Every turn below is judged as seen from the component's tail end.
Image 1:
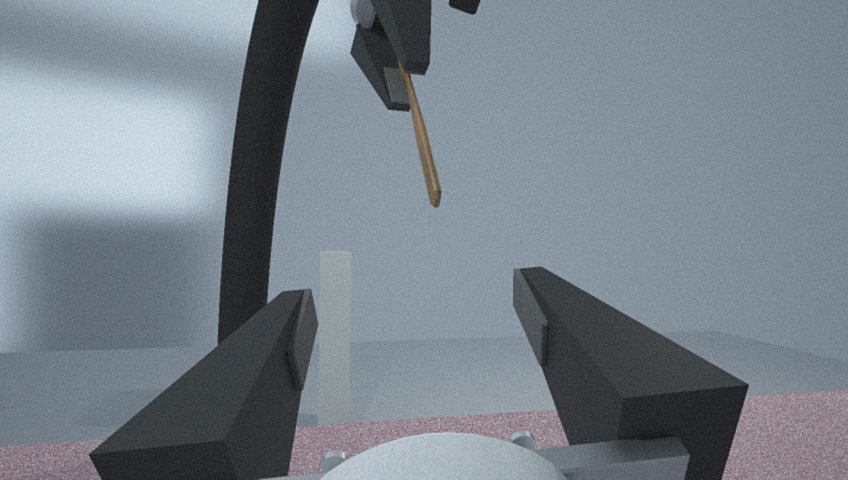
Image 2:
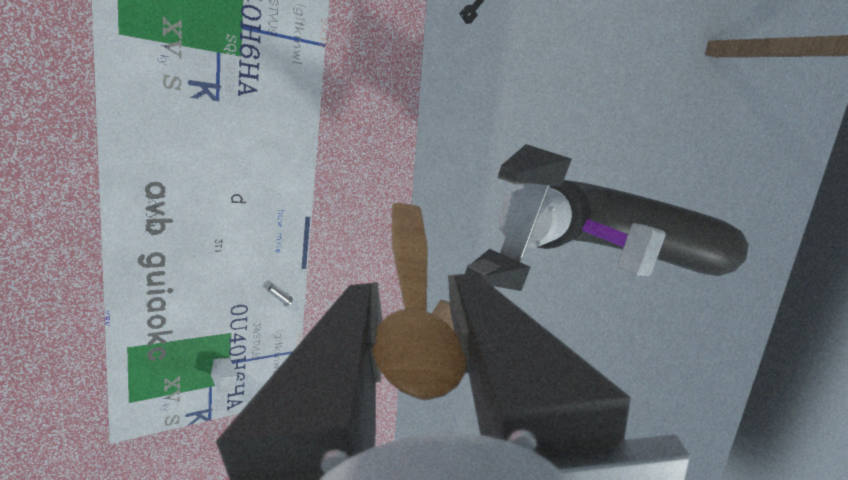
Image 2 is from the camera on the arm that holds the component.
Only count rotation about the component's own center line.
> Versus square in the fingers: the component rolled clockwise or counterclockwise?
clockwise
